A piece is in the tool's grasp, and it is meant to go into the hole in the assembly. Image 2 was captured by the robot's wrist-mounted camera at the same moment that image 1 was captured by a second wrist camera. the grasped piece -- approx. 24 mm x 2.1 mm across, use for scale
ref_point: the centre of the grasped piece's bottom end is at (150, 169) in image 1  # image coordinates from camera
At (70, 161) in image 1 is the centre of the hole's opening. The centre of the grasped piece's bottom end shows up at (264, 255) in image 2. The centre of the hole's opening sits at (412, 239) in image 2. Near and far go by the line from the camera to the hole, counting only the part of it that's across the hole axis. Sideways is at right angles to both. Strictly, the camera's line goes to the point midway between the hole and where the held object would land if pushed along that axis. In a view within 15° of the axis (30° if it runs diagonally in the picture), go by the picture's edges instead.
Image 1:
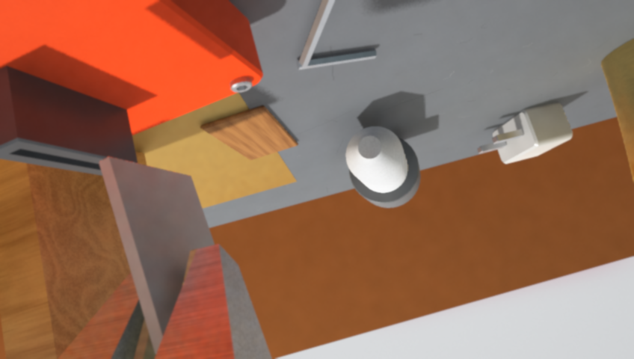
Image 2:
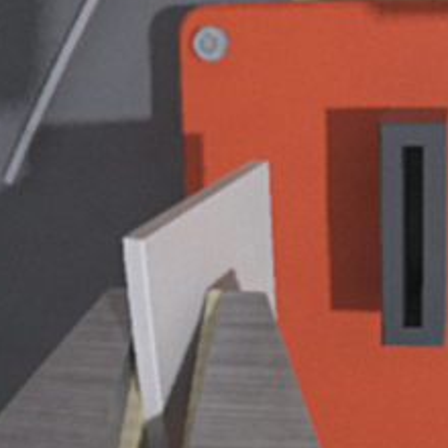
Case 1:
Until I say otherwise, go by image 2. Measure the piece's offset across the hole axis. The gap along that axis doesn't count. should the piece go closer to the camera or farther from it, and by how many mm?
closer to the camera, 8 mm
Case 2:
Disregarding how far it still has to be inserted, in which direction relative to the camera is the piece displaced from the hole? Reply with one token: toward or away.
away
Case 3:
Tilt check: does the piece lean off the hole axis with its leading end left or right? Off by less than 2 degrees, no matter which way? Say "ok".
right
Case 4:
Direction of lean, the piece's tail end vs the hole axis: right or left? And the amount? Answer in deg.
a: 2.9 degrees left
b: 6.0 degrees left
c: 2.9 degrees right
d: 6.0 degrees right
b
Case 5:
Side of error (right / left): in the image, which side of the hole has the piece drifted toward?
Left
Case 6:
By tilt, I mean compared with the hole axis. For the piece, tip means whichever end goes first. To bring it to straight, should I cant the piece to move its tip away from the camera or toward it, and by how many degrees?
Tip away from the camera, 3.6°
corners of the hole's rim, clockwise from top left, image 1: (8, 153), (20, 148), (118, 167), (108, 171)
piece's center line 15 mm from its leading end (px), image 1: (174, 244)
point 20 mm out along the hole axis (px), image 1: (87, 259)
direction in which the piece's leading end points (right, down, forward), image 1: [-0.37, -0.90, 0.24]
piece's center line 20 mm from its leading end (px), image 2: (198, 316)
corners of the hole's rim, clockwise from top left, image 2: (401, 145), (423, 145), (422, 328), (402, 327)
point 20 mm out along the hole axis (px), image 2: (401, 294)
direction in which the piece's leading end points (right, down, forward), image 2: [0.18, -0.21, 0.96]
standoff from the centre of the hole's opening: 8 mm
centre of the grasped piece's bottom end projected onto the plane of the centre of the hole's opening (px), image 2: (277, 238)
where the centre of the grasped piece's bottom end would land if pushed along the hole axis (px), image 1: (142, 131)
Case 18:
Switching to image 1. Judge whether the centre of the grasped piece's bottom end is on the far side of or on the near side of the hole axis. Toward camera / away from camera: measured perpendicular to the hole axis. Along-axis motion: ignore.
near side
